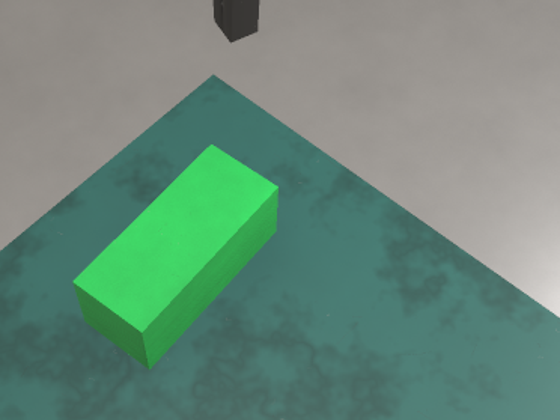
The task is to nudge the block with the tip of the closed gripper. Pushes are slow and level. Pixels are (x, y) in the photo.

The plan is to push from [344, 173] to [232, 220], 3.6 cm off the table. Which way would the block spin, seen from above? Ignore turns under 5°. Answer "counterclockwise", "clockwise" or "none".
none
